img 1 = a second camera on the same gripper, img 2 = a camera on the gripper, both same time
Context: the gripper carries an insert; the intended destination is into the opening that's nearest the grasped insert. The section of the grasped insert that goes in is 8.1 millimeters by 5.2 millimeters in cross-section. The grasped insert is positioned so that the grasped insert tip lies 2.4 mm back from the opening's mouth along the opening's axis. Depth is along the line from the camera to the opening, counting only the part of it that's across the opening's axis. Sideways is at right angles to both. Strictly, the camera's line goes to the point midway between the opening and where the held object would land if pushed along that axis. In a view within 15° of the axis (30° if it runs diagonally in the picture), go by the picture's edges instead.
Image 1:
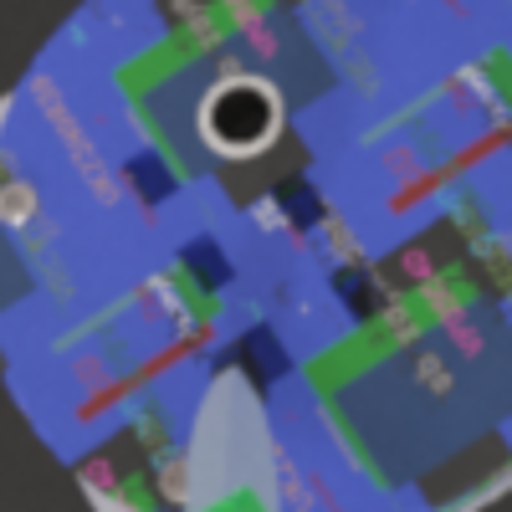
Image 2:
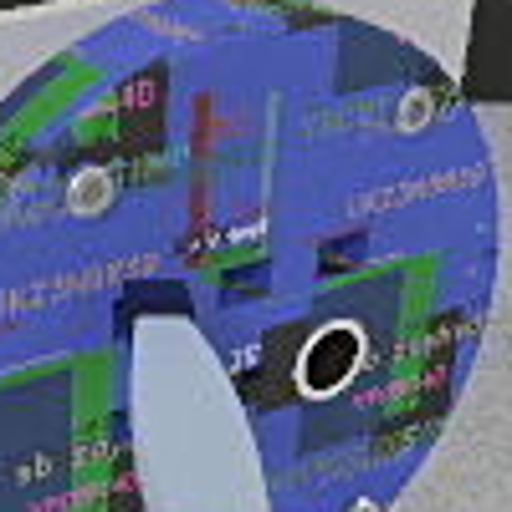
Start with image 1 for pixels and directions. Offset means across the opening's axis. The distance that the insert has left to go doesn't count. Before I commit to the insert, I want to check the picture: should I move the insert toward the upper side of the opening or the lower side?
Move it toward the upper side in the picture.
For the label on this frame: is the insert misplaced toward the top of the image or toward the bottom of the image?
Bottom
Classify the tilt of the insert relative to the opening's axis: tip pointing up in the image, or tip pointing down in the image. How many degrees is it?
up, 28°
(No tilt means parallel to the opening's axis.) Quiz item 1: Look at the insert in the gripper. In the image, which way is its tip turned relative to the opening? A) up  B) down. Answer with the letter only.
A
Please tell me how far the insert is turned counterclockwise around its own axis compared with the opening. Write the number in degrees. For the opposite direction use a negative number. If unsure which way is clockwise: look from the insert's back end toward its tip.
-3
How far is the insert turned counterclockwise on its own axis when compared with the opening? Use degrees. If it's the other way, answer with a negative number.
-3
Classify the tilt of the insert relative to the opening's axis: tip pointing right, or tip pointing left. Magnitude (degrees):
left, 10°
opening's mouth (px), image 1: [263, 353]
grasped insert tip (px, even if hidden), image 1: [240, 364]
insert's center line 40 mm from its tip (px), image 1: [234, 464]
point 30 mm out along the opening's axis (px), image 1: [218, 315]
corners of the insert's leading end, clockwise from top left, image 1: [213, 352], [240, 335], [268, 376], [240, 393]
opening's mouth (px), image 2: [142, 313]
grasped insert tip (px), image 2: [153, 296]
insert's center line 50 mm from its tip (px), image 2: [198, 471]
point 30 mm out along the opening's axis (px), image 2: [282, 411]
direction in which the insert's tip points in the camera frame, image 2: [0.00, -0.45, 0.89]
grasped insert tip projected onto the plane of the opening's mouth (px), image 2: [142, 289]
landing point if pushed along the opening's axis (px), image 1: [244, 367]
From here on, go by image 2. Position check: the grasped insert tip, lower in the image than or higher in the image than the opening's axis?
higher
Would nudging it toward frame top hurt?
Yes
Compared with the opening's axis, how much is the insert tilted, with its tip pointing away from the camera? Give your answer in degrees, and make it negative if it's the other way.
26
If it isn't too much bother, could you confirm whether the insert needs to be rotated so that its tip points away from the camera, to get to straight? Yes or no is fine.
No
